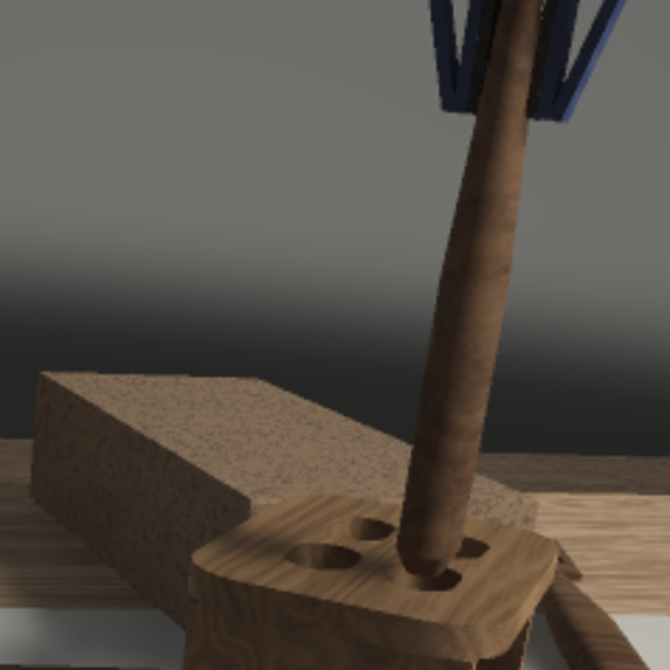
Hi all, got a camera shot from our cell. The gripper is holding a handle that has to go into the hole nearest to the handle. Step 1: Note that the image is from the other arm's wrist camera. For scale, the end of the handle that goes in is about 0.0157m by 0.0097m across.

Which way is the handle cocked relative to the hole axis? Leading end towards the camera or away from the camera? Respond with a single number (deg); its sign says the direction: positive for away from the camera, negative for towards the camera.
0
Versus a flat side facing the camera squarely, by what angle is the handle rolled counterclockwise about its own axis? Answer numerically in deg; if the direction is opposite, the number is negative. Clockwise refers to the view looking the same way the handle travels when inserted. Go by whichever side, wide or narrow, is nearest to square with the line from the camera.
-10
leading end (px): (424, 569)
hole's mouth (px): (423, 576)
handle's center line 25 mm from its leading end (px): (450, 423)
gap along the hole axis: 1.2 mm
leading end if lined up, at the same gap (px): (424, 569)
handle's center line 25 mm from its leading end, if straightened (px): (450, 423)
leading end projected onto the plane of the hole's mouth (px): (423, 576)
